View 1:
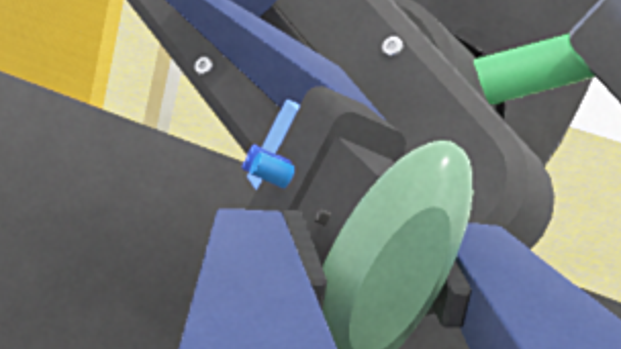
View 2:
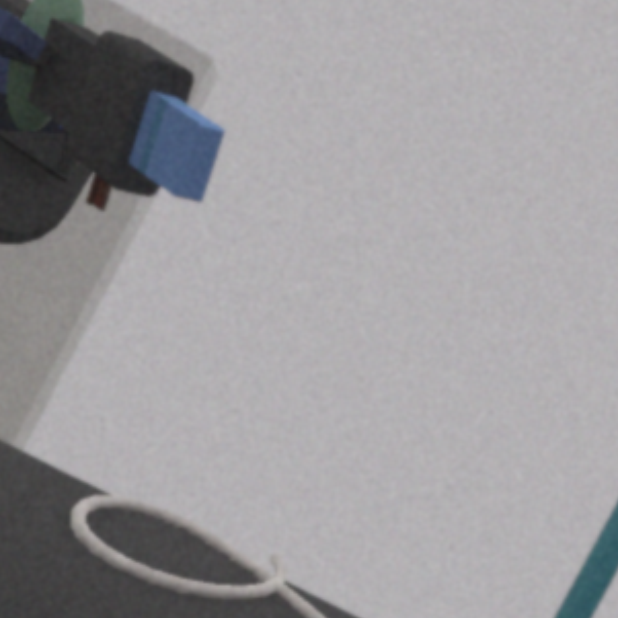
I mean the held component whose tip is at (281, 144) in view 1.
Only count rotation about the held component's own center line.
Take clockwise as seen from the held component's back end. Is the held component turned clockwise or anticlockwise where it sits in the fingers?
clockwise

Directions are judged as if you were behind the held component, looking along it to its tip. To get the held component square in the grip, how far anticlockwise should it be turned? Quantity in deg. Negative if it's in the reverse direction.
+20.5

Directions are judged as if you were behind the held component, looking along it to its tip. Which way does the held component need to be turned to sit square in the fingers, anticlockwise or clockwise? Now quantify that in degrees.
20.5° anticlockwise

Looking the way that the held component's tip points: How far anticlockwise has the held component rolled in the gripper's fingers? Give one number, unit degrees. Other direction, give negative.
-20.5
